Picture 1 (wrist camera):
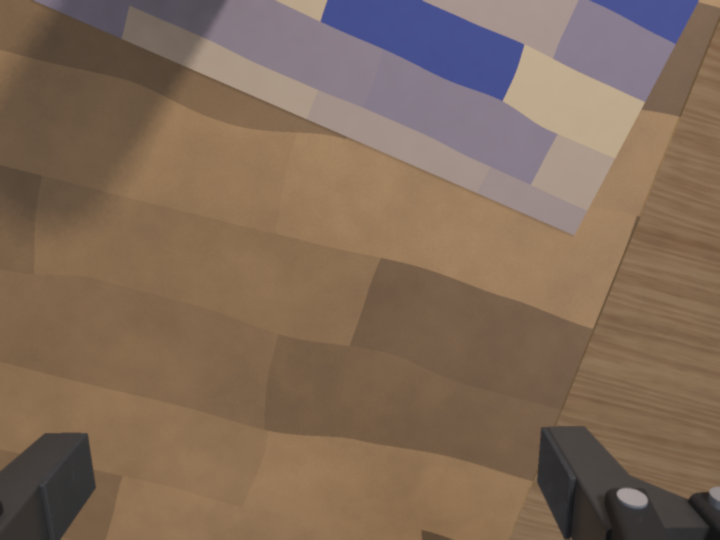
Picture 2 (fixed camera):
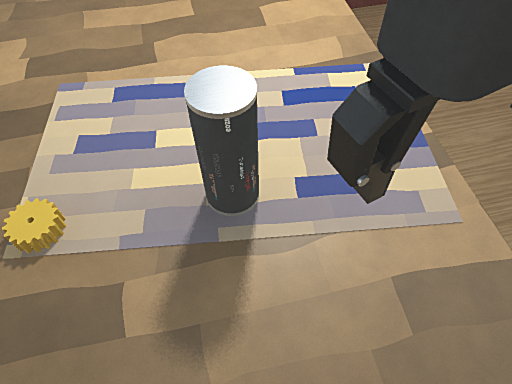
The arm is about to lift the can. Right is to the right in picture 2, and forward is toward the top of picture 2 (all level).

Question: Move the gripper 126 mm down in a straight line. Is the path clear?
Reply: Yes
